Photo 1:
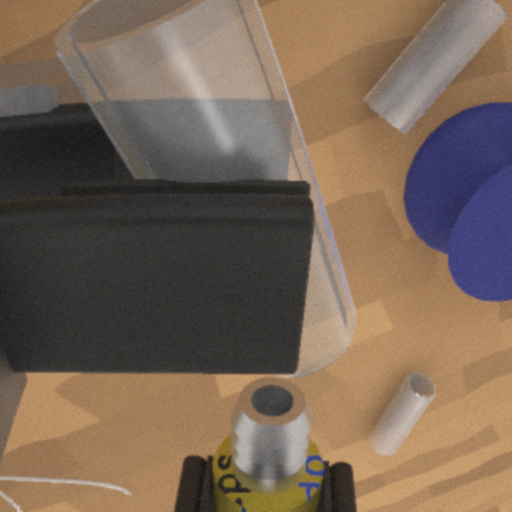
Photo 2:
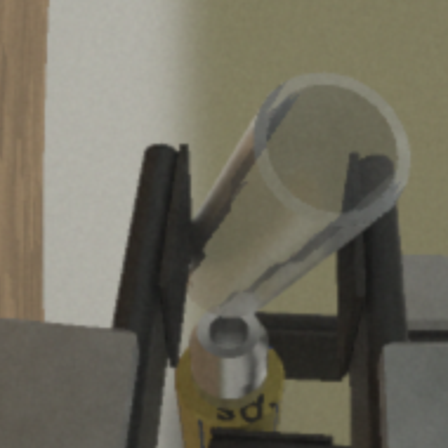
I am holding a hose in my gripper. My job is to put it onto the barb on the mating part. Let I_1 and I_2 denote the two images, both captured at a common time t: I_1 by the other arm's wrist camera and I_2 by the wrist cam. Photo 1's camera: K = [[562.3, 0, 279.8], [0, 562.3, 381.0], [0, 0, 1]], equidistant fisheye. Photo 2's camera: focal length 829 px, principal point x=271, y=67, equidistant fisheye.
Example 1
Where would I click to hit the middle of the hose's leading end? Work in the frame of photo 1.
x=297, y=326
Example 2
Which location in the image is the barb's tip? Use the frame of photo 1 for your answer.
x=272, y=400
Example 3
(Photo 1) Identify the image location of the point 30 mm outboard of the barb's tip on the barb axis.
x=282, y=233
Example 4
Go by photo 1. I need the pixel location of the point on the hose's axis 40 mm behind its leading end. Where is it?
x=184, y=81
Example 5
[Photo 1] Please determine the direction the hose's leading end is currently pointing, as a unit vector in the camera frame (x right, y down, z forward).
[0.27, 0.47, 0.84]
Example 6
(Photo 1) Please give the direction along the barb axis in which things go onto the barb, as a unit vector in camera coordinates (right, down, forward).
[-0.05, 0.70, 0.71]
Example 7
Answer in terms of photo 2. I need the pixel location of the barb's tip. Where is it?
x=228, y=330
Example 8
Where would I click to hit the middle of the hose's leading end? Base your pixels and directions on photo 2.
x=229, y=264
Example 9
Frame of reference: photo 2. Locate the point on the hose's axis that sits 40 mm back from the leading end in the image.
x=307, y=177
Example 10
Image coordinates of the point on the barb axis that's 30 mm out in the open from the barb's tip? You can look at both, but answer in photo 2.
x=227, y=220
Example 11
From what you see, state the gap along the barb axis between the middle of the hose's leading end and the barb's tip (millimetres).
15.2 mm
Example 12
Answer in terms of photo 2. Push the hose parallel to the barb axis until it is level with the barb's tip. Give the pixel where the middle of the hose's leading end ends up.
x=229, y=316
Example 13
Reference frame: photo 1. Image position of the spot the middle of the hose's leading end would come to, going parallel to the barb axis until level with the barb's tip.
x=290, y=400
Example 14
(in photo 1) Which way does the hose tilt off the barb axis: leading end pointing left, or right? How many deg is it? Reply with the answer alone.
right, 18 deg
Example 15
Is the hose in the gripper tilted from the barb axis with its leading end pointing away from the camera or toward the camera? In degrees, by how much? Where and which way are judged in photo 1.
away, 17 deg
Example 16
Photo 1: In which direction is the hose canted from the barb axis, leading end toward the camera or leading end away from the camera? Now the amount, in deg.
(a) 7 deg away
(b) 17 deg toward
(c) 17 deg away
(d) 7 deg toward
c
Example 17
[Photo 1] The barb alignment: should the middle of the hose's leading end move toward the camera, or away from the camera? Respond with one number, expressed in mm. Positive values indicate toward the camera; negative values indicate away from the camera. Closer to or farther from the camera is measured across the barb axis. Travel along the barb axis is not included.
0.4
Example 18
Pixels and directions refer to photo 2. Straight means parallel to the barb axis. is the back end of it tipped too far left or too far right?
right
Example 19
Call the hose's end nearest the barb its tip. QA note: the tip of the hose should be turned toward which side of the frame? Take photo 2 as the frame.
Right
